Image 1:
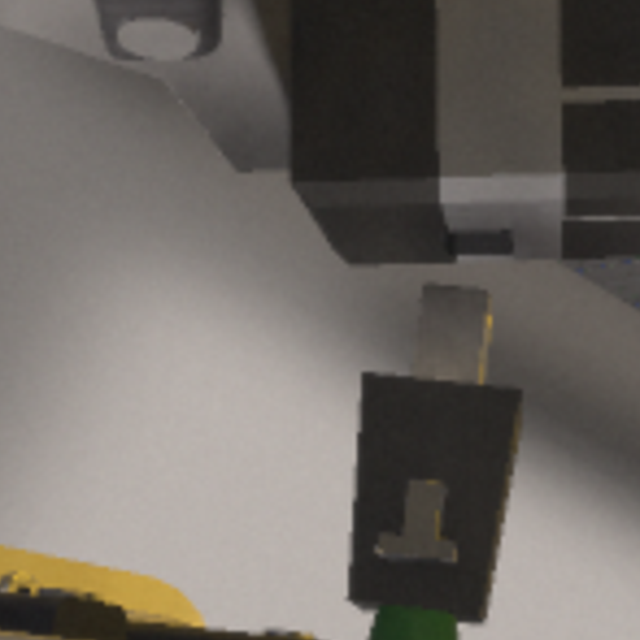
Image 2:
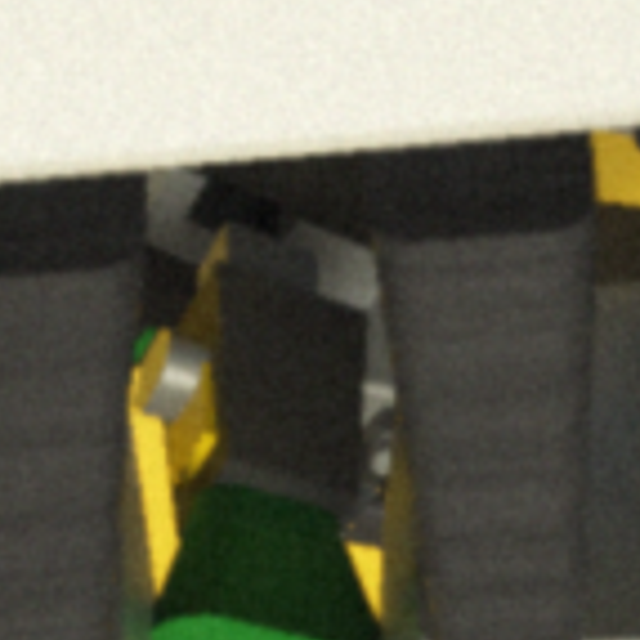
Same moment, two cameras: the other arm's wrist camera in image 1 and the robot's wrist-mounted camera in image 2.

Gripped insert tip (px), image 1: (458,300)
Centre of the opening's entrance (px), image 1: (478,243)
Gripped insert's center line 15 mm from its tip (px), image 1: (433,501)
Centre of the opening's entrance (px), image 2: (242,217)
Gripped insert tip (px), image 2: (257,259)
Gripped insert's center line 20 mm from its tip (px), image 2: (264,482)
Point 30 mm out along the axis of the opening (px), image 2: (196,570)
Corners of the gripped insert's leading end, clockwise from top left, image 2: (225,219), (316,251), (287,298), (198,267)
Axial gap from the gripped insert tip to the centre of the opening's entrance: 4 mm
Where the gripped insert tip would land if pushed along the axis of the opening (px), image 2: (263,209)
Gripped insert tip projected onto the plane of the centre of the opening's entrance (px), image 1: (457,240)
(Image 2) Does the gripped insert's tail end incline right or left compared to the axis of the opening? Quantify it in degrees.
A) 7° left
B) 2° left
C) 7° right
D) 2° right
C
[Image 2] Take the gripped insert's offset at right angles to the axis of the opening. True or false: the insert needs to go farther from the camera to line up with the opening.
True
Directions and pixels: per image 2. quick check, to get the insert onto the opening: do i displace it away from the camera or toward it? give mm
away from the camera, 1 mm
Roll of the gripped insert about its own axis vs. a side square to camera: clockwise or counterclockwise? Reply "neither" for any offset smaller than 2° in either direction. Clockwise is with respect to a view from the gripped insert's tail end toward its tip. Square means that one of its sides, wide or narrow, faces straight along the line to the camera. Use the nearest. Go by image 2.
Clockwise
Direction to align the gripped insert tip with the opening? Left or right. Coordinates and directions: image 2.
Left
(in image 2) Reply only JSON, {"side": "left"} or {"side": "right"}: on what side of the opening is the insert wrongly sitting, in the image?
{"side": "right"}
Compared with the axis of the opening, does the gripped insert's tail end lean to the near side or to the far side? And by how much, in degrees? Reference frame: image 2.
Near side, 5°
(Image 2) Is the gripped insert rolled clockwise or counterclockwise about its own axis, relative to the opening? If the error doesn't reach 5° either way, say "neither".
neither
